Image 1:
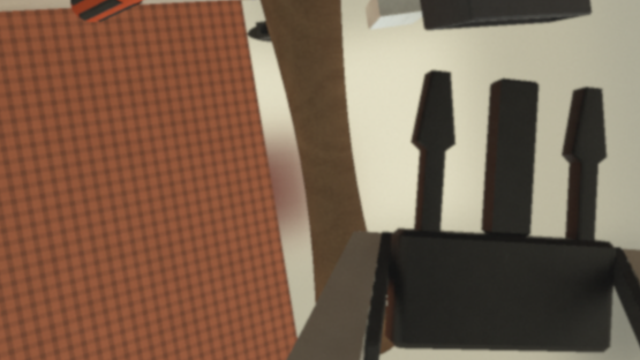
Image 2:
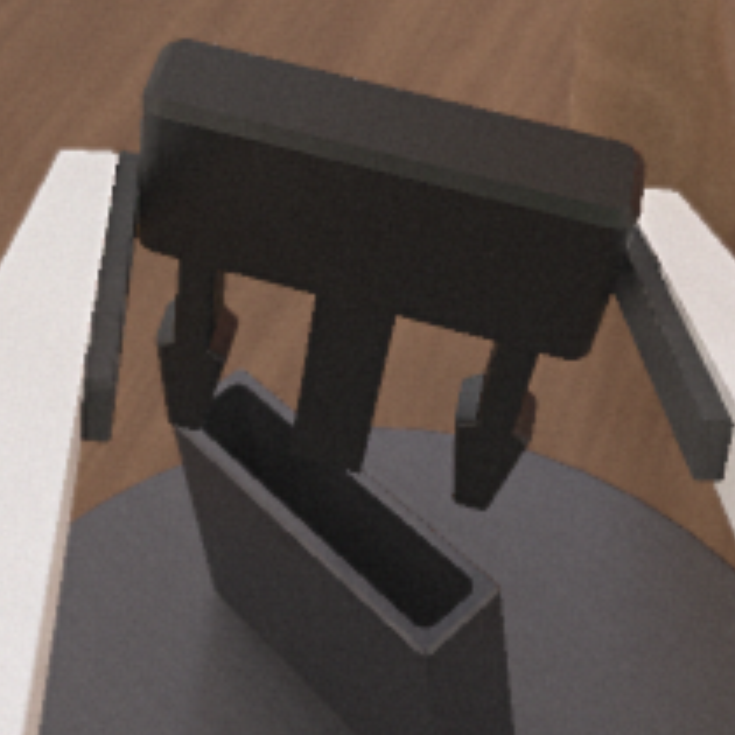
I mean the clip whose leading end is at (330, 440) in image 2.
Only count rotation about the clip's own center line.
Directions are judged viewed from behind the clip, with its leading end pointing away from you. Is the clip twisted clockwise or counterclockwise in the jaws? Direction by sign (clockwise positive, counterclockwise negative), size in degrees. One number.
13
